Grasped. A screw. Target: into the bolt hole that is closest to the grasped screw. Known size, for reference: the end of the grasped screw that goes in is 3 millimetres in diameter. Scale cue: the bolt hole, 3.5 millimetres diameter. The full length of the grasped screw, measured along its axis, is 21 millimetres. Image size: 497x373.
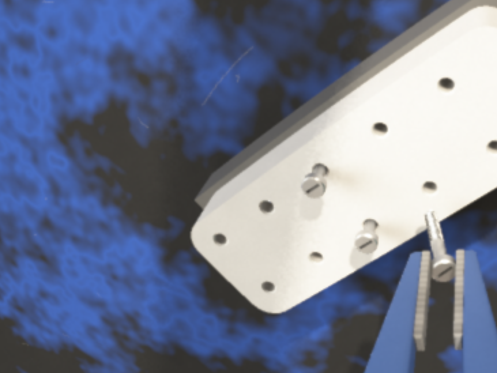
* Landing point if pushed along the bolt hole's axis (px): x=431, y=202
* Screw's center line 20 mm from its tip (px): x=443, y=268
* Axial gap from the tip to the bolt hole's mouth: 5 mm
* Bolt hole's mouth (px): x=430, y=188
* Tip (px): x=430, y=215
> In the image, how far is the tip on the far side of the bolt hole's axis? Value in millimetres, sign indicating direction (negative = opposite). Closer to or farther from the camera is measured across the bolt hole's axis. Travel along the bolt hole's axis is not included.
4
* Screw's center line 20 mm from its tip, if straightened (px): x=424, y=268
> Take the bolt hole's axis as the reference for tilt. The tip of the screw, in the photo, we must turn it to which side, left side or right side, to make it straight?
right
